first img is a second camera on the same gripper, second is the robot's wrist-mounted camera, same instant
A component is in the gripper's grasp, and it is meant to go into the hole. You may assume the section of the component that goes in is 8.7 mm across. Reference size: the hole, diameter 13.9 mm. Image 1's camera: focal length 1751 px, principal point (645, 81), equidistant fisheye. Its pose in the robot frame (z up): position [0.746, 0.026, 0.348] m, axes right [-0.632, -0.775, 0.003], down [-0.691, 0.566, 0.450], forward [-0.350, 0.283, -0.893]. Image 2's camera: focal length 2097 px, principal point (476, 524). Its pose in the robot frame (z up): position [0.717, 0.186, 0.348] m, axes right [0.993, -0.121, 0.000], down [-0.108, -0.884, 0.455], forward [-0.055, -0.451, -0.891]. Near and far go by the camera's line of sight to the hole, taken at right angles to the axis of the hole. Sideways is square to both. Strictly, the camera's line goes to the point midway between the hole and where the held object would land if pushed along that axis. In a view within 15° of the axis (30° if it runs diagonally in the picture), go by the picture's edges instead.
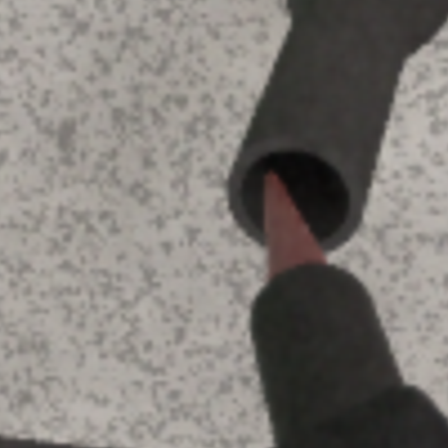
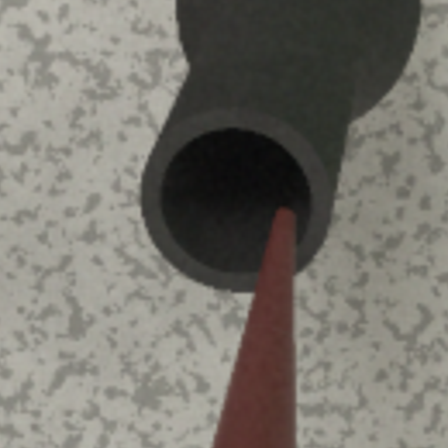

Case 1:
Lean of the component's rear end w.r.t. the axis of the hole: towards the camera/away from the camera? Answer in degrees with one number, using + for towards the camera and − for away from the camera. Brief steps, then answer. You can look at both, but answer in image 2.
If it were straight, the component would be seen about 19° from end-on
It's seen about 39° from end-on
Its rear end leans 39 - 19 = 20° away from the camera, so its tip points towards the camera
Final answer: -20
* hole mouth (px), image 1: (294, 198)
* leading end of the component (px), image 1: (270, 179)
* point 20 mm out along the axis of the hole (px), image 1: (265, 286)
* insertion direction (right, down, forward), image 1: [0.00, -0.45, 0.89]
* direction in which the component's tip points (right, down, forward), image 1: [-0.29, -0.28, 0.91]
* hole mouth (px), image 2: (236, 202)
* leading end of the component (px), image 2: (284, 216)
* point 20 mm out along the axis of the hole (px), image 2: (211, 278)
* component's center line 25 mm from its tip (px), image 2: (260, 405)
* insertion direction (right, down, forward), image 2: [0.00, -0.45, 0.89]
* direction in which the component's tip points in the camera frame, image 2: [0.02, -0.73, 0.69]
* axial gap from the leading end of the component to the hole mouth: 2.7 mm
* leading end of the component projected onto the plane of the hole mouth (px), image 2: (287, 206)
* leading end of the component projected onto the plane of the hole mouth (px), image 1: (274, 168)
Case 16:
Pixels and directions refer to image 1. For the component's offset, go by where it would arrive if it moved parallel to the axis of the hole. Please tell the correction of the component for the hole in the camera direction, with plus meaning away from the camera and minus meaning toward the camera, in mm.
+3.1 mm
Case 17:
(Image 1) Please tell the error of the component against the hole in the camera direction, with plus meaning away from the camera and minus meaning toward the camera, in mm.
-3.1 mm
